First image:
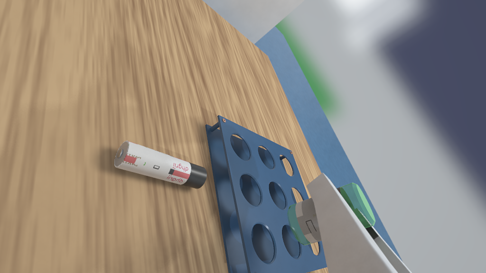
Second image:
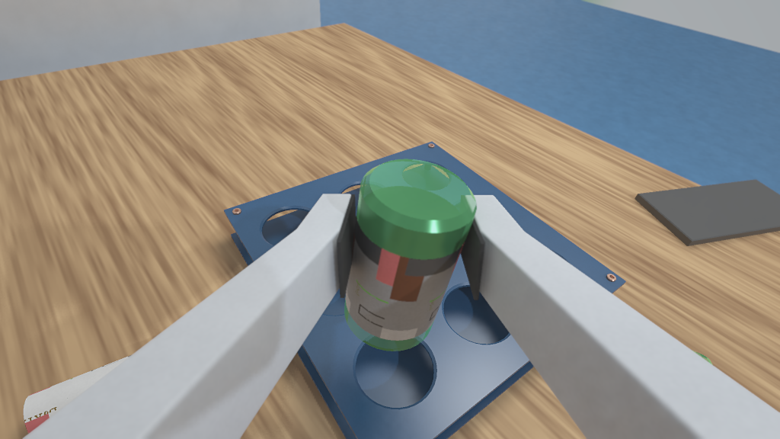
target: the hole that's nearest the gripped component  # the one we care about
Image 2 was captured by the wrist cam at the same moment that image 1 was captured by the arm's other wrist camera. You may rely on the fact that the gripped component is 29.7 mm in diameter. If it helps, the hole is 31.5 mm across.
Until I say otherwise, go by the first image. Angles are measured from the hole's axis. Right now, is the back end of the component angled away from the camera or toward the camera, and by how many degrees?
Away from the camera, 5 degrees

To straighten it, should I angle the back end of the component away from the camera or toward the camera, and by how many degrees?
Toward the camera, 5 degrees

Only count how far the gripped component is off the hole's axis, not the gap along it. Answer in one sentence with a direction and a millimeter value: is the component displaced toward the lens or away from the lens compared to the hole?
It is displaced 3.7 mm toward the lens.

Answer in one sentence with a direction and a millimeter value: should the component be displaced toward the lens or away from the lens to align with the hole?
It should be displaced 3.7 mm away from the lens.

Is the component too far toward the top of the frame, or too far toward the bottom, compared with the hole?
Too far toward the top

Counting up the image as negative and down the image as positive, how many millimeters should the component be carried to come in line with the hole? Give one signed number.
+3.8 mm
